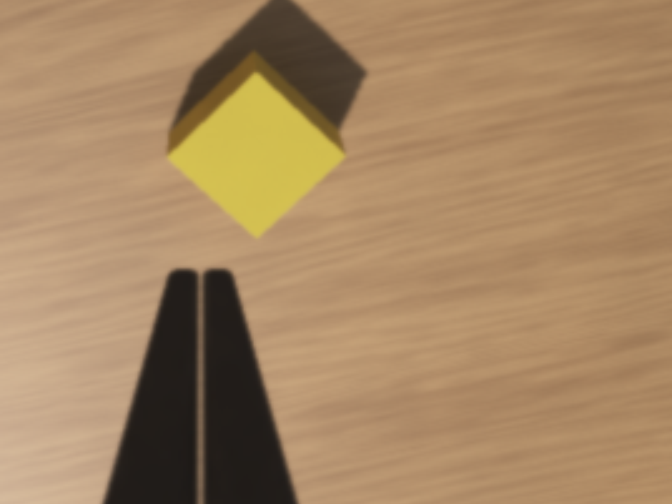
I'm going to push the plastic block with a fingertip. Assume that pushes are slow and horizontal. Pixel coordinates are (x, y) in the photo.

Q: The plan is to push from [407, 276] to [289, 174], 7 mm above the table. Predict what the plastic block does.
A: It slides along with almost no turn.
